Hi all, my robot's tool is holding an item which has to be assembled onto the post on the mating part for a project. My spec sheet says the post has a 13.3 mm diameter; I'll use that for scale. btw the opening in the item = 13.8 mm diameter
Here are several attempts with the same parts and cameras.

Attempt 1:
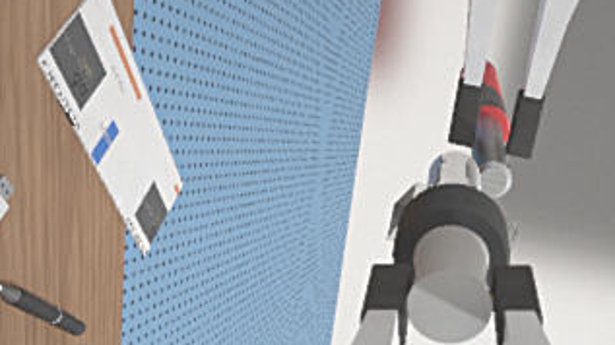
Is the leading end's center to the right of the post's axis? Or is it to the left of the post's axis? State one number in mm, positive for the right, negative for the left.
-13.1

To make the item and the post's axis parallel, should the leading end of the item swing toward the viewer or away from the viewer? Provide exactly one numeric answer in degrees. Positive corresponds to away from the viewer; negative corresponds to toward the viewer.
-1

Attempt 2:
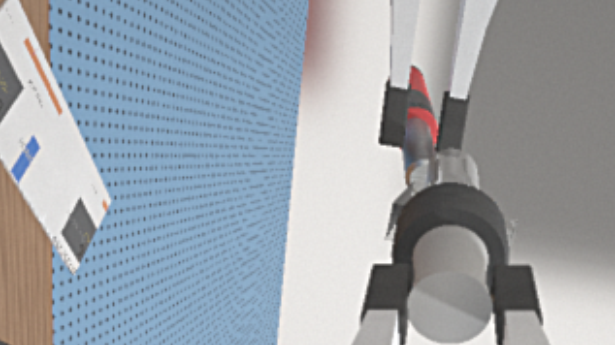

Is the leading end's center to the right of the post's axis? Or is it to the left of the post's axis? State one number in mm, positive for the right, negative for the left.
9.9

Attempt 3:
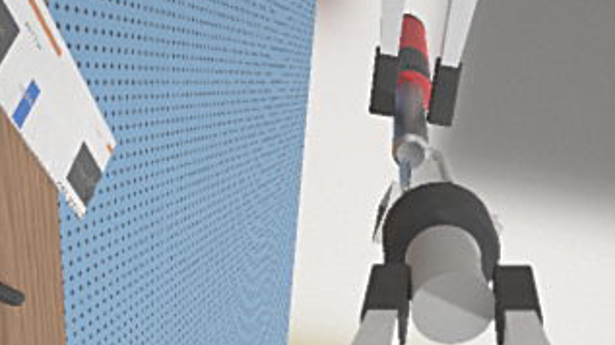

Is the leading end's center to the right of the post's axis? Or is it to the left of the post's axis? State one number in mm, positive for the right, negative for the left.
4.4

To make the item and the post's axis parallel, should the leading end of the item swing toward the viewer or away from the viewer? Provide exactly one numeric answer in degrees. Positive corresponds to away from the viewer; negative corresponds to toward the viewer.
-5

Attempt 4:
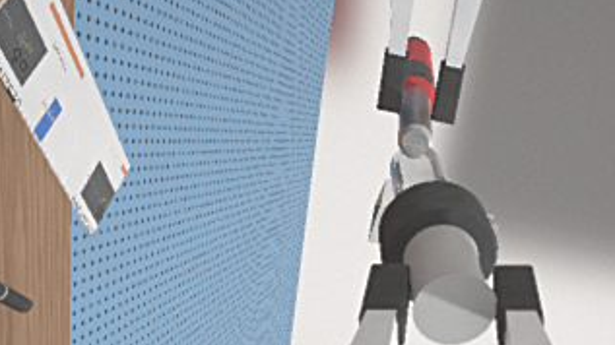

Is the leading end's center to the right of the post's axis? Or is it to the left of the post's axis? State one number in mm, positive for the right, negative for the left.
-0.1

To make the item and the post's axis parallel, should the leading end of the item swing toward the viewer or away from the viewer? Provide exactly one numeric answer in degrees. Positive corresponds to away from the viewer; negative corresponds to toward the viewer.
1

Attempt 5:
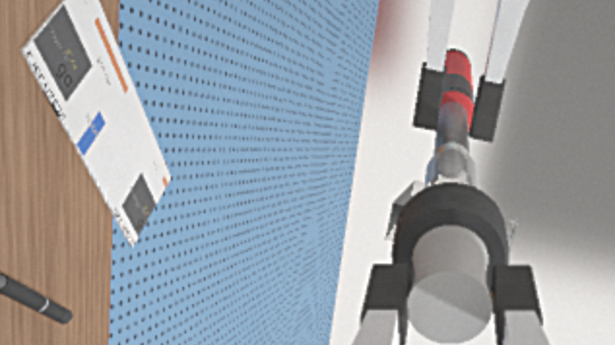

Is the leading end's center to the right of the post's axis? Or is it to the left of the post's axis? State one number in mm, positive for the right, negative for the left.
0.0

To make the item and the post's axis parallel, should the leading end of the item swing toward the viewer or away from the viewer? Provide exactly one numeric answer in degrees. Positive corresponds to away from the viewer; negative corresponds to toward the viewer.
0

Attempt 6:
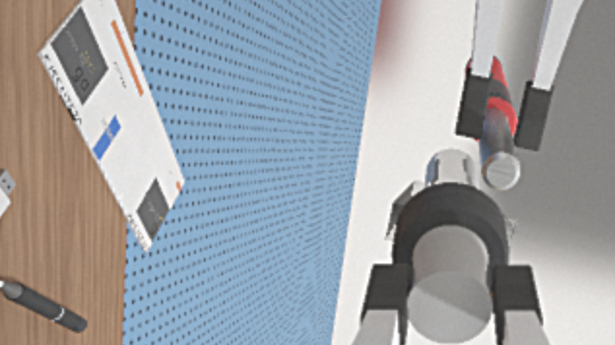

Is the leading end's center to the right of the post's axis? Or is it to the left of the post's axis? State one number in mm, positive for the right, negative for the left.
-16.9

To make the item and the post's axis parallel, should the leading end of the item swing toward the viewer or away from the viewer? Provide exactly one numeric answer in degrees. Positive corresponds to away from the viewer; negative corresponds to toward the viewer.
0

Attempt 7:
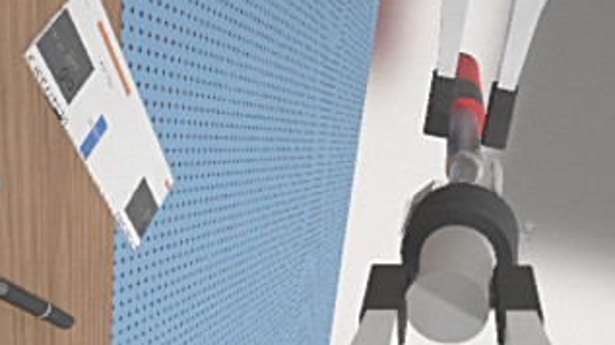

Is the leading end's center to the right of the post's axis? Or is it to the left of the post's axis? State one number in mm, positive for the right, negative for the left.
4.3

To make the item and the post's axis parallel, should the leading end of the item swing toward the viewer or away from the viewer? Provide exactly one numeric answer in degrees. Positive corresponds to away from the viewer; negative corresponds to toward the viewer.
-1

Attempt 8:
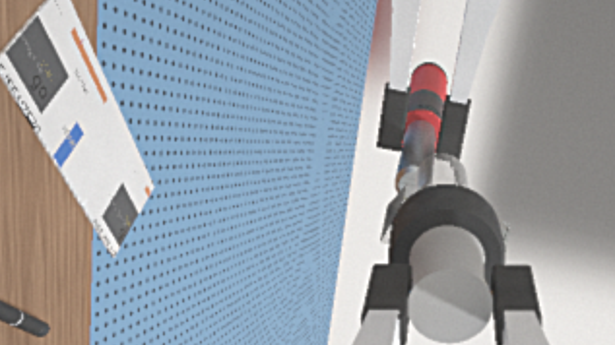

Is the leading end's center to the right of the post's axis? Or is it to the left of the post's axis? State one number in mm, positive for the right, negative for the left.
9.5

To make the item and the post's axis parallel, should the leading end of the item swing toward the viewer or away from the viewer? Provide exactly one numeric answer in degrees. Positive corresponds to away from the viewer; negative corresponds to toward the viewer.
-2
